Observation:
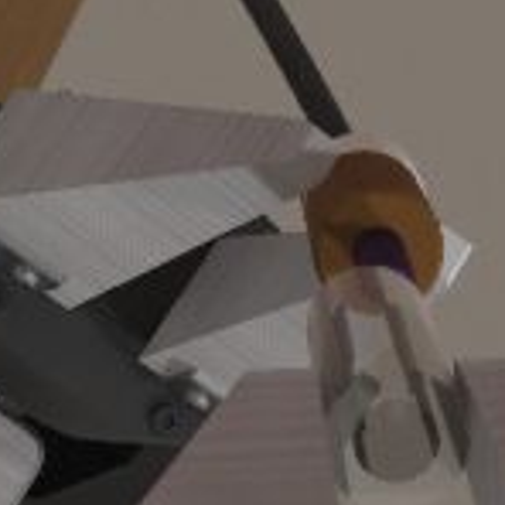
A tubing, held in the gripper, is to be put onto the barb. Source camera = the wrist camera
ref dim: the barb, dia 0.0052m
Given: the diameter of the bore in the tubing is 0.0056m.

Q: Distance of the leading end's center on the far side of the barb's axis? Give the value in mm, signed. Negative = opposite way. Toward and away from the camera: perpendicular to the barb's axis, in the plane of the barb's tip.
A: -3.9
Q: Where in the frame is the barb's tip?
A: [390, 289]
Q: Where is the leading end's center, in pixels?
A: [367, 324]
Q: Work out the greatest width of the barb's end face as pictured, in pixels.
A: 45 px
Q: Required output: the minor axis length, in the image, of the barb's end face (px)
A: 43 px
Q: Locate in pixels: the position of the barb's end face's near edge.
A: [384, 268]
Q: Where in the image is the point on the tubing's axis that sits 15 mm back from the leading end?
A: [382, 385]
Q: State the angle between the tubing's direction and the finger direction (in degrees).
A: 2°
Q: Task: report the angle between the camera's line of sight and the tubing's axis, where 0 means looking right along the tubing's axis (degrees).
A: 17°
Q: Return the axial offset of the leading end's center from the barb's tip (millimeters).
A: 20.8 mm
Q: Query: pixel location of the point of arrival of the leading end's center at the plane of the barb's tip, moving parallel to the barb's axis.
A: [350, 257]
